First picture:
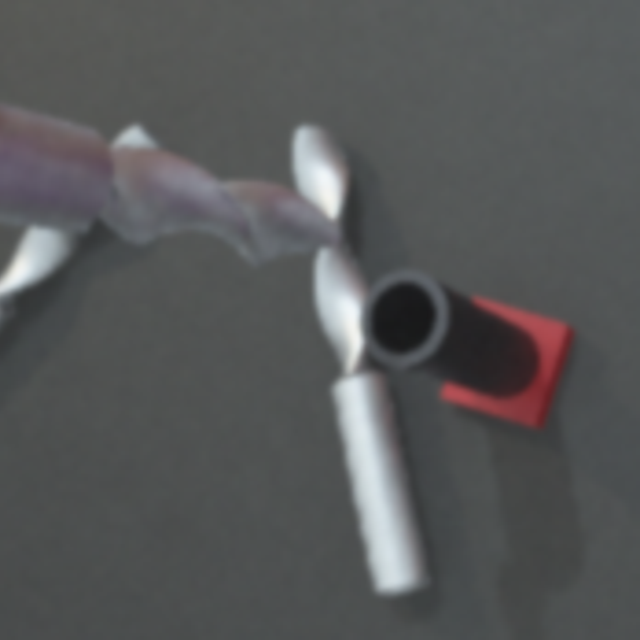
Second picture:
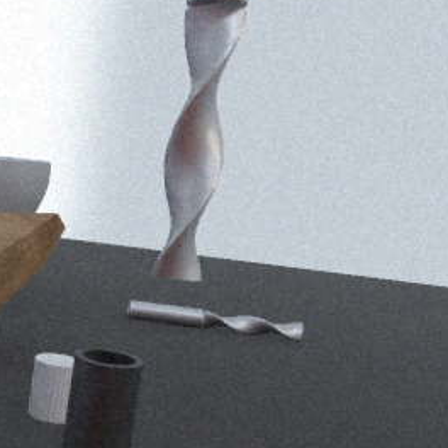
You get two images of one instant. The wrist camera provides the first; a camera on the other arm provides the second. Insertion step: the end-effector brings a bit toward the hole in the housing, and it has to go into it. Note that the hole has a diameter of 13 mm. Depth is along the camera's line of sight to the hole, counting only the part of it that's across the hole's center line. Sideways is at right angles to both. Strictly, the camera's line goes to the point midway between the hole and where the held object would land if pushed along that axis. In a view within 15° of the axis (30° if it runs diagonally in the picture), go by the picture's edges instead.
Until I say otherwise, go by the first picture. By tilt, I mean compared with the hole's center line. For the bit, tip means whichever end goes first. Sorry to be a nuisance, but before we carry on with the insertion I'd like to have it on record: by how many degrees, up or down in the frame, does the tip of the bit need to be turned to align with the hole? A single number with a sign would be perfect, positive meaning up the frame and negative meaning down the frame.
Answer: -5.9°
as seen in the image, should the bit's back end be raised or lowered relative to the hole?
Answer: it should be raised.
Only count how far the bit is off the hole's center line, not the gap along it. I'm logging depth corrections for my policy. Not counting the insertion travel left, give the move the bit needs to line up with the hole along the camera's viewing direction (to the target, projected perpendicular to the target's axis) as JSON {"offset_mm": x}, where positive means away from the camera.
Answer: {"offset_mm": -12}
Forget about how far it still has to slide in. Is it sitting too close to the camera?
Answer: No
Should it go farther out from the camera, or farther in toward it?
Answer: Farther in toward the camera, 12 mm.
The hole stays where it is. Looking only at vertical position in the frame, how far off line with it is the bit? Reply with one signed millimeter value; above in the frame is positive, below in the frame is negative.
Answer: +6 mm
